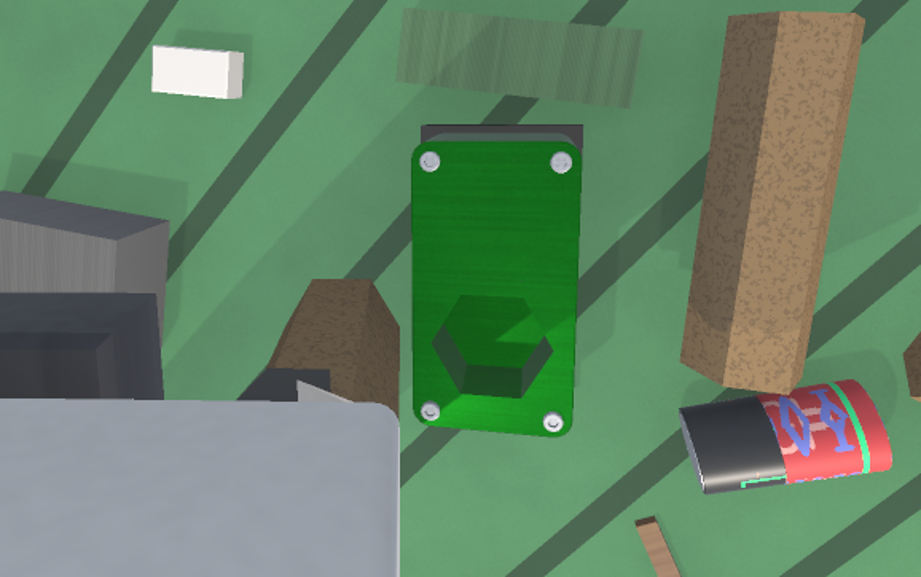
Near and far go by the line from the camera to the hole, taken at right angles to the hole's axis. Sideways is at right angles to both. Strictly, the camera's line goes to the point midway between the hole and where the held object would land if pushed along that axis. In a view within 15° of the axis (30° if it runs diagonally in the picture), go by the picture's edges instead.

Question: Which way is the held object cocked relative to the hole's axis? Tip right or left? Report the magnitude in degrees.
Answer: Left, 10 deg
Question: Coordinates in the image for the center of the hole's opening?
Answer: [491, 347]
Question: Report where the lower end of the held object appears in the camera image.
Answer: [342, 326]
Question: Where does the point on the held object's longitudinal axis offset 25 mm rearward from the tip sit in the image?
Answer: [333, 362]
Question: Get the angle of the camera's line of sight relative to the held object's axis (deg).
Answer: 22 deg
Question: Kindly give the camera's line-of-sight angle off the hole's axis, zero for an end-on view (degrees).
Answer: 22 deg
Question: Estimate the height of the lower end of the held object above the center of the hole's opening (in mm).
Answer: 3.2 mm
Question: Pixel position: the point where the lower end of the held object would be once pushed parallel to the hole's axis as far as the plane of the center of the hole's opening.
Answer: [345, 323]
